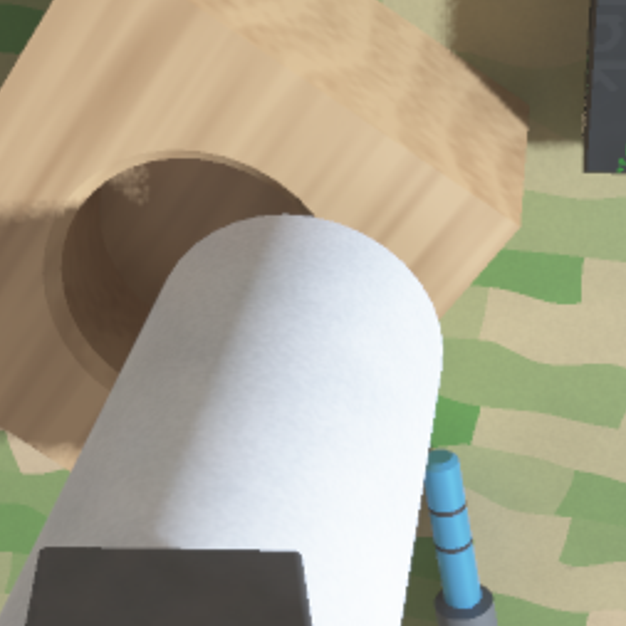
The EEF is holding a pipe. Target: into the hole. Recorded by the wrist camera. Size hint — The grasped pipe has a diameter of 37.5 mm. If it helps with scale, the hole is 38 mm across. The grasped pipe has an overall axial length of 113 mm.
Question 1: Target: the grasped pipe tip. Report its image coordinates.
(296, 344)

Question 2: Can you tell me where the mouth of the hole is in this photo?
(192, 293)

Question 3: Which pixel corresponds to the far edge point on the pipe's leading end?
(251, 450)

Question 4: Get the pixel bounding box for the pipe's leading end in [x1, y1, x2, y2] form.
[156, 214, 442, 462]

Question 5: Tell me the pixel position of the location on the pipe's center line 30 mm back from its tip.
(251, 482)

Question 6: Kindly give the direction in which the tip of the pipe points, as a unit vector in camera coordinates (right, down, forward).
[0.22, -0.47, 0.85]

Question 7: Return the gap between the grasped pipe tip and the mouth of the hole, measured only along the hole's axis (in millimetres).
6.5 mm

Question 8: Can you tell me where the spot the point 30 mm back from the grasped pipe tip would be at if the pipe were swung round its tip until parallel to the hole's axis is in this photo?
(253, 478)

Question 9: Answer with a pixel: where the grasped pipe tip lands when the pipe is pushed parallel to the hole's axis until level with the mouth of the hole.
(304, 319)

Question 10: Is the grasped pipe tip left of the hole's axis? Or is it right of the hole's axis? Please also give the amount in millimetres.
Right, 15.2 mm

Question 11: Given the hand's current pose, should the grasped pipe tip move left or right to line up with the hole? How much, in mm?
Left, 15.2 mm
